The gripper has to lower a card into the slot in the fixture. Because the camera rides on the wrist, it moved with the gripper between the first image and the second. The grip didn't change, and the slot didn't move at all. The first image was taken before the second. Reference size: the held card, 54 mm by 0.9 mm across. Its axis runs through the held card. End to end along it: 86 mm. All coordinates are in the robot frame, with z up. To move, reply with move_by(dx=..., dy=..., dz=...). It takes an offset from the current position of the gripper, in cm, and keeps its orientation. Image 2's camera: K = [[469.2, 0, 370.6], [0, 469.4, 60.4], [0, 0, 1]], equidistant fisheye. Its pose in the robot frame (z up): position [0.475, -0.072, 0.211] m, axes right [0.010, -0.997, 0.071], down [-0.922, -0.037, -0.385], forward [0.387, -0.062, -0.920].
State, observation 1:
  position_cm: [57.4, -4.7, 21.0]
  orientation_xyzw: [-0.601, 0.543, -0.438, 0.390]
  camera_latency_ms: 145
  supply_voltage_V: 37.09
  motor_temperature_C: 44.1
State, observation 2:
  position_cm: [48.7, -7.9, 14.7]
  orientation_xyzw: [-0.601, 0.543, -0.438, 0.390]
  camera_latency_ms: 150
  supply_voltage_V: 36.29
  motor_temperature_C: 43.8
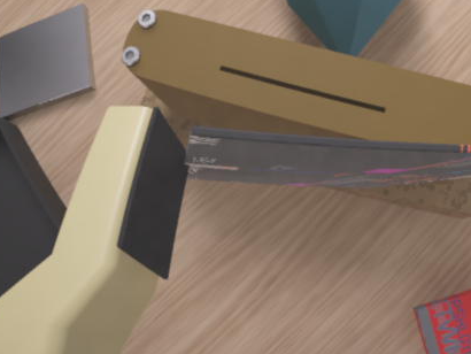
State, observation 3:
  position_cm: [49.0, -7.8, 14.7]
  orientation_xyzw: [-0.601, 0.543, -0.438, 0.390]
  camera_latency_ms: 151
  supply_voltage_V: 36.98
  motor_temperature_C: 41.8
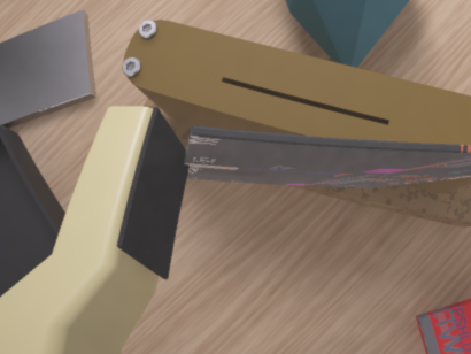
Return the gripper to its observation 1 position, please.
move_by(dx=8.4, dy=3.1, dz=6.3)
